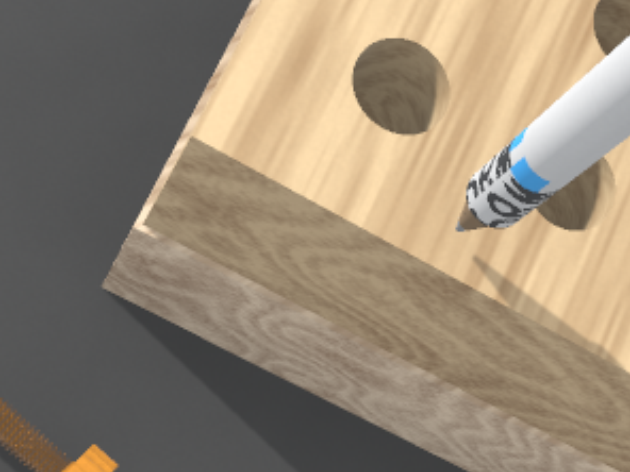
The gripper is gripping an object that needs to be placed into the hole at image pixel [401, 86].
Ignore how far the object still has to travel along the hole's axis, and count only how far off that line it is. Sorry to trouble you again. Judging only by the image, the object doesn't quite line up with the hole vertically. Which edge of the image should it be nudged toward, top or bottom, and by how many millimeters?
Top, 20.4 mm

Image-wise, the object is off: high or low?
Low

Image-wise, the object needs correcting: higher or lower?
Higher

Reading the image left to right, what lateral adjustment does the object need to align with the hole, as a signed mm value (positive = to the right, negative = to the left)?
-7.5 mm

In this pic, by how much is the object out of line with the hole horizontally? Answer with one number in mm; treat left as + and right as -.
-7.5 mm

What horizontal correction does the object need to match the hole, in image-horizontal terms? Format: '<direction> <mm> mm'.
left 7.5 mm
